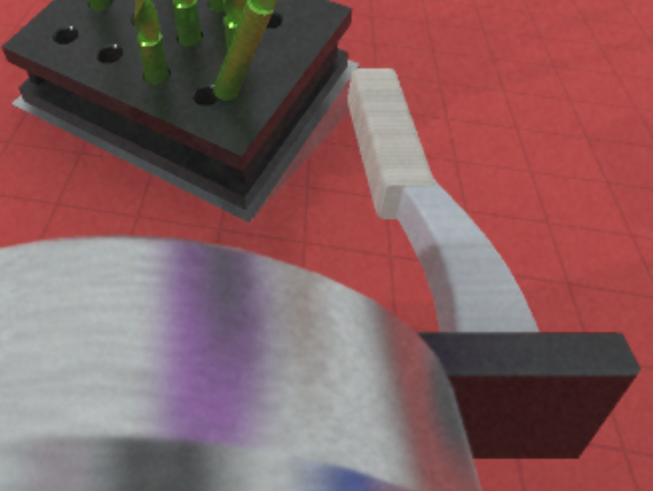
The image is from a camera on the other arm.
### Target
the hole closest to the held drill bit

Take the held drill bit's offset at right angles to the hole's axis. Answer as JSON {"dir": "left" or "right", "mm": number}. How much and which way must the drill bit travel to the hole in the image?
{"dir": "left", "mm": 5}
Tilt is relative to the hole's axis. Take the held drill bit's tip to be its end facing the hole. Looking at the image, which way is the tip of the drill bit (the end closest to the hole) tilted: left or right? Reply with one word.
left
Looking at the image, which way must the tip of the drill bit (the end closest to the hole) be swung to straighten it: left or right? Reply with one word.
right
